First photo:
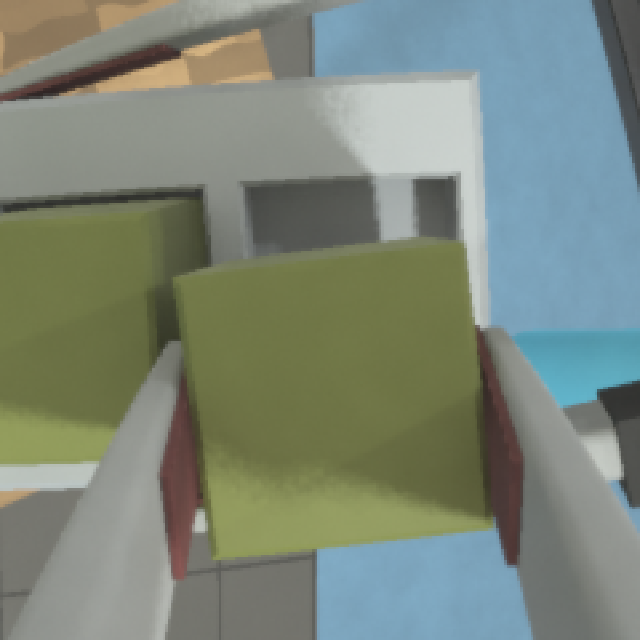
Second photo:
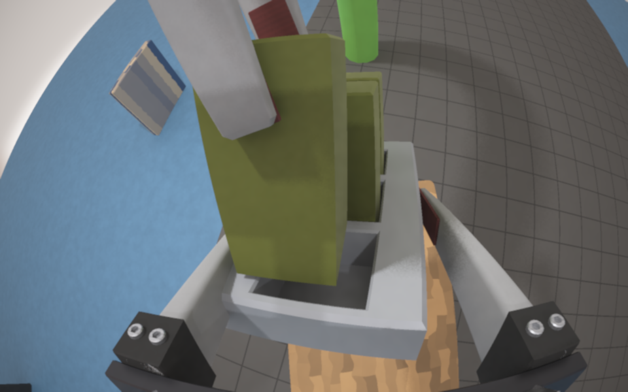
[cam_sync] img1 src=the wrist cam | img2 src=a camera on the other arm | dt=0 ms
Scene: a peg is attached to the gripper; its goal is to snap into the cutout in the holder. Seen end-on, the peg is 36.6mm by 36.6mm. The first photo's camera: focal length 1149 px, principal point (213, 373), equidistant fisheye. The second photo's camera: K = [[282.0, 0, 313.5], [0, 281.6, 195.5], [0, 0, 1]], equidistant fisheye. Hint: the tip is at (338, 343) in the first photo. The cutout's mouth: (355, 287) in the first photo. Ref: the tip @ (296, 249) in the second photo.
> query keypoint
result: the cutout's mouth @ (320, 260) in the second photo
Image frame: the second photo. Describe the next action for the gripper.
Swing the peg's tail end 3° to the left, pivoting on its tip. Twist it 4° clockwise, as seen from its tail end. Shift the peg 8.3 mm to the right and 7.4 mm nearer to the camera. Then slide it straight in.

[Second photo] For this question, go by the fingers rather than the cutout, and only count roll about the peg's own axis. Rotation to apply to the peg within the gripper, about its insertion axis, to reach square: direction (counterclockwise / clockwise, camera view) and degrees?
clockwise, 4°

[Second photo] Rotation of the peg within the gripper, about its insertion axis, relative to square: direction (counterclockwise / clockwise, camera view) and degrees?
counterclockwise, 4°

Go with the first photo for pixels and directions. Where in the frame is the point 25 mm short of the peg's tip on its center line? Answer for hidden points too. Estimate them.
(338, 358)

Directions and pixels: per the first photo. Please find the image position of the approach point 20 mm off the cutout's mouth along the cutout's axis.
(357, 299)

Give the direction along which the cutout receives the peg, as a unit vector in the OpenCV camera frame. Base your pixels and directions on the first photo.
[0.10, -0.18, 0.98]

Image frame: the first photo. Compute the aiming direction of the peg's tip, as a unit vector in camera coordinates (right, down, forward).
[0.11, -0.13, 0.99]

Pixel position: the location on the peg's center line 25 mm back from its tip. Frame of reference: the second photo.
(290, 195)

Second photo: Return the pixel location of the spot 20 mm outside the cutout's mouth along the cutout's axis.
(314, 217)

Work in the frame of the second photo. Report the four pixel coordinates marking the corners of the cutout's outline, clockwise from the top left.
(288, 225), (377, 231), (365, 307), (251, 291)

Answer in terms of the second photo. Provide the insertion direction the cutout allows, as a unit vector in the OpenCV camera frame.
[0.11, 0.86, 0.50]

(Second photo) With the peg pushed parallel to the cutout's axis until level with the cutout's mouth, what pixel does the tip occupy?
(297, 251)

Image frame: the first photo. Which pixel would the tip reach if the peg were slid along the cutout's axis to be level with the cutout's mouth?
(338, 342)
